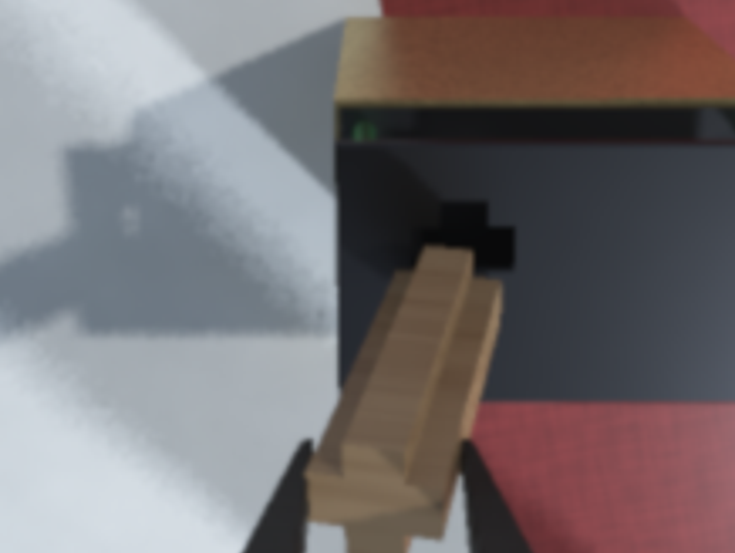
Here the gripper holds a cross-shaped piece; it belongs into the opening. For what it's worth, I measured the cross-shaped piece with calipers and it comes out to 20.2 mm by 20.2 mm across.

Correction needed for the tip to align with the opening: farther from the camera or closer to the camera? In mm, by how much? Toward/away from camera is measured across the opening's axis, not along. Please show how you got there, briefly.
Tip at (448, 295), opening at (463, 248)
Gap along the axis ≈ 11.2 mm
Pushed straight in, it lands at (445, 272)
Its miss has a component of 20.6 px farther from the camera
Scale that way ≈ 4.55 px/mm
Offset = 20.6 / 4.55 = 4.5 mm
Answer: 4.5 mm closer
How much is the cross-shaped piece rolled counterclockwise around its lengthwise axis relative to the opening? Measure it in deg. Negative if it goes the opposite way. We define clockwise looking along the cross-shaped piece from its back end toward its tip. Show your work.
Across its tip, its midline runs from (396, 290) to (500, 301)
Matched to the opening, that would run from (396, 290) to (500, 301)
So it's rolled about 0°
Answer: 0
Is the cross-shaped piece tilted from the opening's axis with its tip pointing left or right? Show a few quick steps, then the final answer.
Tip at (448, 295)
50 mm back along its center line: (394, 448)
If it were straight, that would be at (464, 437)
The difference has a component of 71.3 px left
At about 6.47 px/mm, that's 71.3 / 6.47 = 11.0 mm
Its back end leans asin(11.0 / 50) = 13° that way, so its tip points right
Answer: Right
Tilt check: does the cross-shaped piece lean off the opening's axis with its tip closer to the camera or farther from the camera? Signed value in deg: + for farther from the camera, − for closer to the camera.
-1
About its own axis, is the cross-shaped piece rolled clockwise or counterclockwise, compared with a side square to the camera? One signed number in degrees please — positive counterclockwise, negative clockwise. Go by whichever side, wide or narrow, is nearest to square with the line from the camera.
16
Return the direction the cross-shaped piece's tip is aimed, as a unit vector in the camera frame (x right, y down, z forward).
[0.22, -0.36, 0.91]
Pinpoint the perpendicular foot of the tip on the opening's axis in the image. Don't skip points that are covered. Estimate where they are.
(467, 271)
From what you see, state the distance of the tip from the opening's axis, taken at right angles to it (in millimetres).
6.2
